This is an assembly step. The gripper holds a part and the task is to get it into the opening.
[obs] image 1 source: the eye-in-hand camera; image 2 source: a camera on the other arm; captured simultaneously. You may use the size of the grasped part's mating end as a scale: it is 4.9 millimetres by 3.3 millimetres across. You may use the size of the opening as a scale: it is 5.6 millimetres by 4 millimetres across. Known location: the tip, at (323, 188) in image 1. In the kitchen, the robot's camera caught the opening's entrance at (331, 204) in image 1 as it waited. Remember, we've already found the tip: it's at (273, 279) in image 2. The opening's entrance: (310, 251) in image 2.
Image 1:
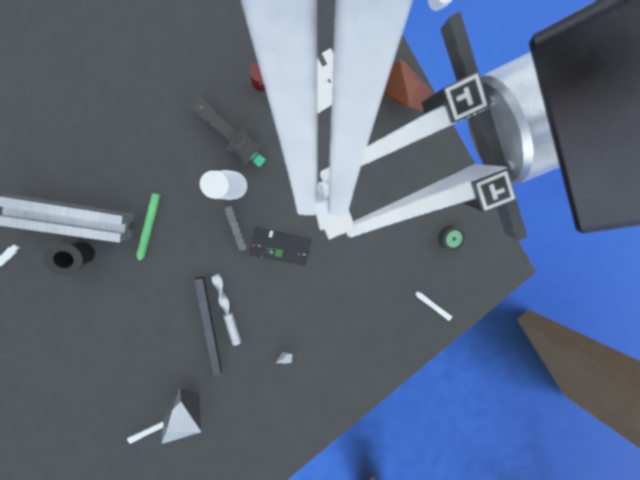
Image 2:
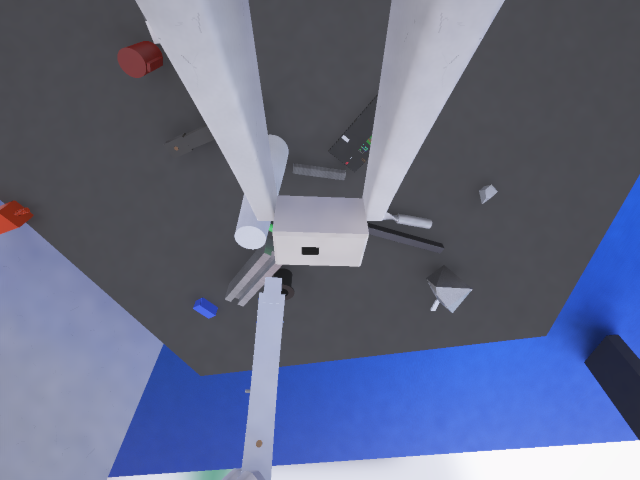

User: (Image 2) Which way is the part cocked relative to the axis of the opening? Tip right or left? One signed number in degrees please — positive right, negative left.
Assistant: -1

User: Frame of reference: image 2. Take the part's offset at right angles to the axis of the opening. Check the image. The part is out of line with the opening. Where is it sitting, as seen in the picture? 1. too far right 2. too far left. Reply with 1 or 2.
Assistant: 2

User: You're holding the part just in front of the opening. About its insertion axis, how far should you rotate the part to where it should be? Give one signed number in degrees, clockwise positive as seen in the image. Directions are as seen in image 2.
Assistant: -9°

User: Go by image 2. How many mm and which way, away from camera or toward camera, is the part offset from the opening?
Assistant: 2.2 mm away from the camera.

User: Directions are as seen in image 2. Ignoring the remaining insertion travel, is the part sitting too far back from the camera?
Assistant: Yes.

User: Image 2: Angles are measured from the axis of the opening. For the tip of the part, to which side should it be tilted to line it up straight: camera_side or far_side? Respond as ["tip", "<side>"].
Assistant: ["tip", "far_side"]

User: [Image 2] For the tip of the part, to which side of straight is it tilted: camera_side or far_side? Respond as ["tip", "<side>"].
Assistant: ["tip", "camera_side"]
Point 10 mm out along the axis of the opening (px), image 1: (333, 207)
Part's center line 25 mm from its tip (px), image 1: (323, 194)
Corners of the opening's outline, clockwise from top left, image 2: (301, 246), (319, 247), (318, 255), (301, 254)
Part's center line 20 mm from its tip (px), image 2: (267, 347)
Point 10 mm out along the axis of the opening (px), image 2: (309, 276)
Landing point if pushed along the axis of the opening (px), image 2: (276, 253)
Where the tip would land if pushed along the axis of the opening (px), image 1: (321, 187)

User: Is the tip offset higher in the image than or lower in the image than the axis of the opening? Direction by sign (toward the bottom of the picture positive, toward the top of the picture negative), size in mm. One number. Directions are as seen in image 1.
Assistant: -9.6
